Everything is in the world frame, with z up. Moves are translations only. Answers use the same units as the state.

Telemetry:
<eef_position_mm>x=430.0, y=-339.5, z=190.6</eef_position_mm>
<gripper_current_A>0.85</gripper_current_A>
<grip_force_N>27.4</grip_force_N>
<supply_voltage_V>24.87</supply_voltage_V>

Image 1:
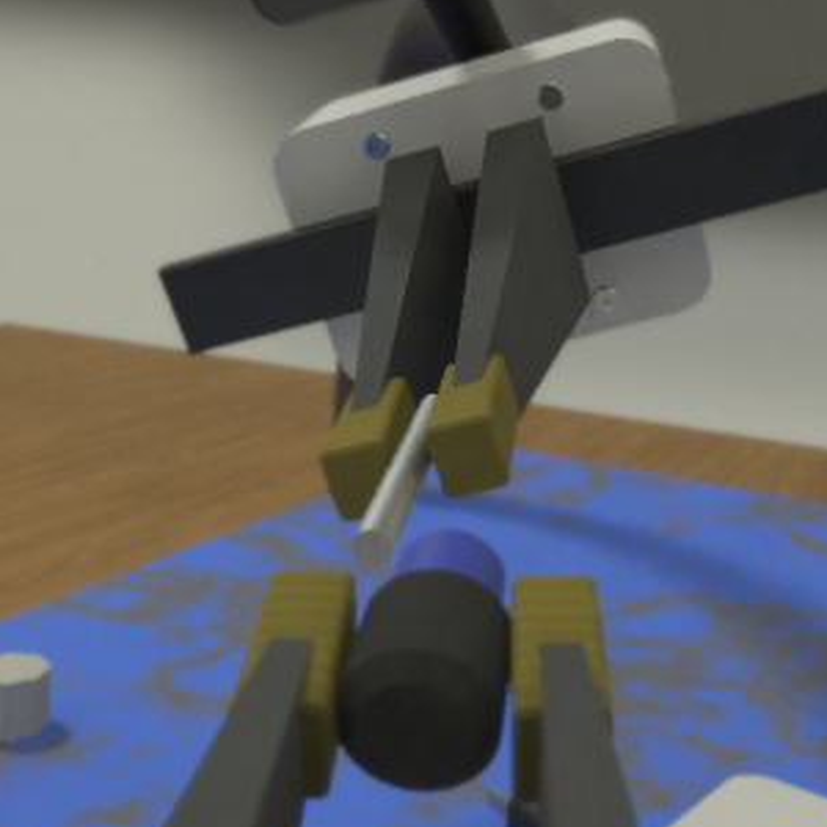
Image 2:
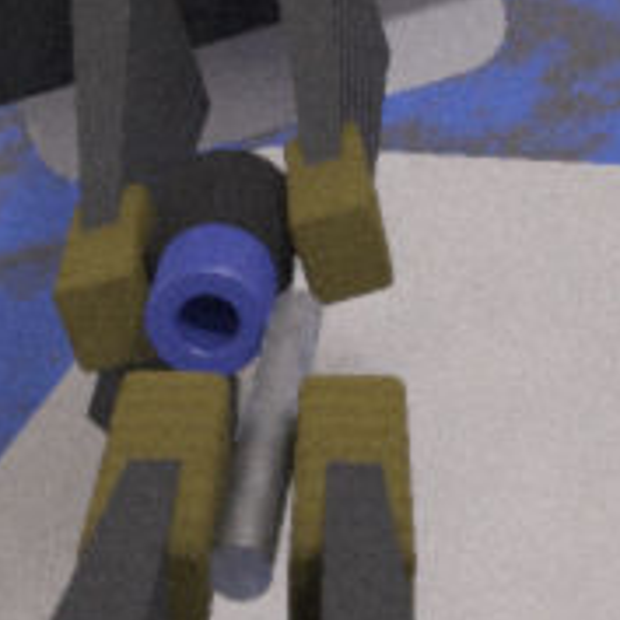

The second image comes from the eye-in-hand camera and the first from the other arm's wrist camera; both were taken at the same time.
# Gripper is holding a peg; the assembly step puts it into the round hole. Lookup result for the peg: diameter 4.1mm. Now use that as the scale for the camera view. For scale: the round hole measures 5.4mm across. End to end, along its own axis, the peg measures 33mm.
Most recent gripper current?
0.85 A

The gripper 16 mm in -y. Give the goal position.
x=430.0, y=-355.5, z=190.6
